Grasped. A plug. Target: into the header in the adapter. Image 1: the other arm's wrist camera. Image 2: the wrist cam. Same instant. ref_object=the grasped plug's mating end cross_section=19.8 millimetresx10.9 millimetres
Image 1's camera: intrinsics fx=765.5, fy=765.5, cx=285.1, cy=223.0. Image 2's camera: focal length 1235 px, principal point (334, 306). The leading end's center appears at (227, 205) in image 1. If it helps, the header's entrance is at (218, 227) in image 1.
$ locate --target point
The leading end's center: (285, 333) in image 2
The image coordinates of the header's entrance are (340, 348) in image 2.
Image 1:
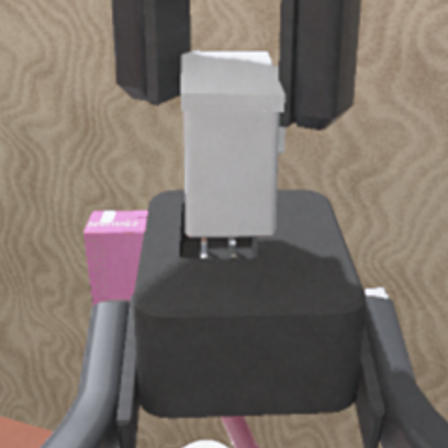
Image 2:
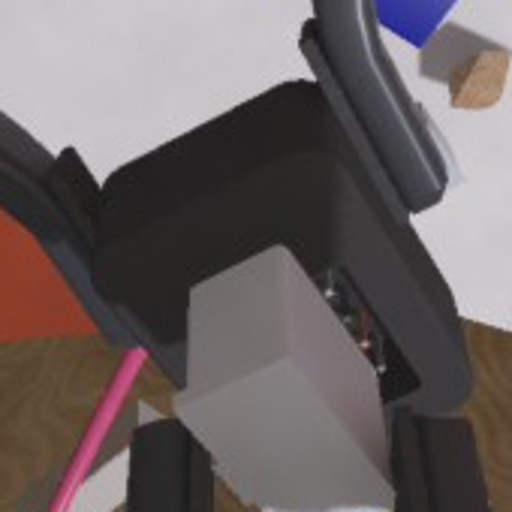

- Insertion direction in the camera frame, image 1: [-0.04, 0.91, 0.42]
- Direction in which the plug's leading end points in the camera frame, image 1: [-0.04, 0.91, 0.42]
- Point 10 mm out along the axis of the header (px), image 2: (347, 409)
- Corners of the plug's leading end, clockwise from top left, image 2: (185, 289), (282, 239), (379, 374), (288, 416)
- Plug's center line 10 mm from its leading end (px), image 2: (290, 400)
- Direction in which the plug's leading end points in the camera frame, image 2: [-0.07, -0.61, 0.79]
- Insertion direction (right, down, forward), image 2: [-0.07, -0.61, 0.79]
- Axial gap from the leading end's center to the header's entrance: 8 mm
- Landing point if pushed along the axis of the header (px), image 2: (282, 283)
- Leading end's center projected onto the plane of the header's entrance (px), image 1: (227, 261)

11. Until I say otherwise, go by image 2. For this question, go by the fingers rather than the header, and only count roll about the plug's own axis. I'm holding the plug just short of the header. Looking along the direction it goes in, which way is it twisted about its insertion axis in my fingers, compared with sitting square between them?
Counterclockwise

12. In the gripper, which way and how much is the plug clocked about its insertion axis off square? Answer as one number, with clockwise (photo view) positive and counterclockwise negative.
-31°

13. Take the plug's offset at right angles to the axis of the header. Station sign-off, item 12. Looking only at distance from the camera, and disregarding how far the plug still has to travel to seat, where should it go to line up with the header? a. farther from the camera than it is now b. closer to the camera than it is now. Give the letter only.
a

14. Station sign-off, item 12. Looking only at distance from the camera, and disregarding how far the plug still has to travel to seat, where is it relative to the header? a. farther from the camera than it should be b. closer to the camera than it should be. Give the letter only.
b

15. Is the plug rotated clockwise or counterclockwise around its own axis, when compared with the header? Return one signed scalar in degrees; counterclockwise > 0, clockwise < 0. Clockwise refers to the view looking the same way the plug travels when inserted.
1

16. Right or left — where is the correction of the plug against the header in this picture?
Right

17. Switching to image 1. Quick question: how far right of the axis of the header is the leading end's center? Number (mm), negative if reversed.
1

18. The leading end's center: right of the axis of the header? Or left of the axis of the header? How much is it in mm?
1 mm right

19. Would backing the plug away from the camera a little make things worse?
No

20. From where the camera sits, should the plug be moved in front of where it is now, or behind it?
behind
